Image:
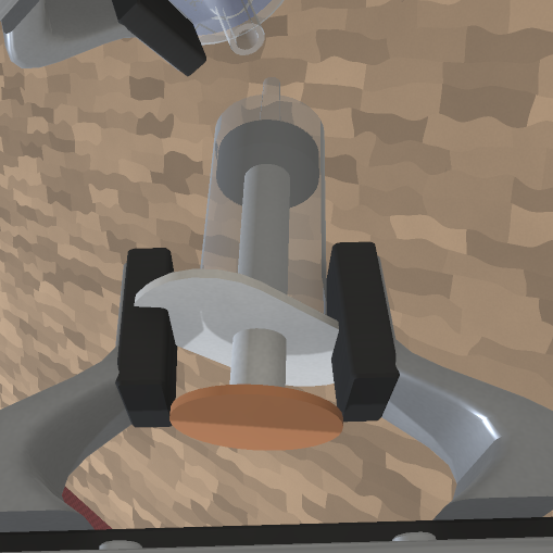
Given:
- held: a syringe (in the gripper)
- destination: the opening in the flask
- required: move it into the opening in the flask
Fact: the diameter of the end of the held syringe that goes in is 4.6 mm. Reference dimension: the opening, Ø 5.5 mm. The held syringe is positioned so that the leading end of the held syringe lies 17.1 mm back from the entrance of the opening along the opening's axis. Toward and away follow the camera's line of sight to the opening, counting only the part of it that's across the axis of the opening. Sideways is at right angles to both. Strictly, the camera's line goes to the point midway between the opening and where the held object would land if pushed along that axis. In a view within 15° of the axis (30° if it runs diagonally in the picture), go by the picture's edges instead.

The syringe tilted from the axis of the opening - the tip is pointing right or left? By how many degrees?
18° right
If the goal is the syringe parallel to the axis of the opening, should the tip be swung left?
yes
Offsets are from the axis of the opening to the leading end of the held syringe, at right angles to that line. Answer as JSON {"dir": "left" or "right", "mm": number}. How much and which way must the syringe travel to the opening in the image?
{"dir": "left", "mm": 1}
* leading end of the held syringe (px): (271, 83)
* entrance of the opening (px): (247, 39)
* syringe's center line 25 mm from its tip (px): (267, 169)
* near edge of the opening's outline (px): (243, 30)
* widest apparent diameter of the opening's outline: 24 px
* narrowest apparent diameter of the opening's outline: 19 px
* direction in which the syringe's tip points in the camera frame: [0.06, -0.86, 0.51]
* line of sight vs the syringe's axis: 41°
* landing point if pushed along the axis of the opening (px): (251, 36)
